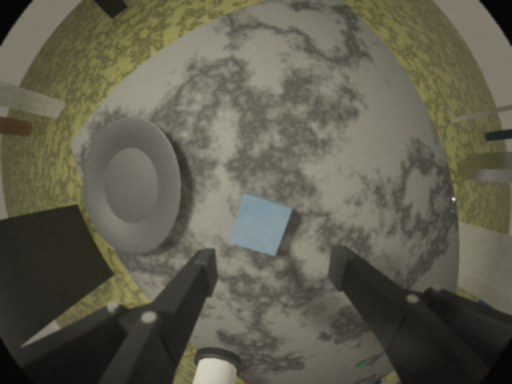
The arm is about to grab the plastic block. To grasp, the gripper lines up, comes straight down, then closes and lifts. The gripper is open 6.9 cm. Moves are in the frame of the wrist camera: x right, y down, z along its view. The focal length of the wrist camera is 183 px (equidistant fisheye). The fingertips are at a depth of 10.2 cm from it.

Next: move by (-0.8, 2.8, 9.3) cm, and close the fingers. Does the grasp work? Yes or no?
No
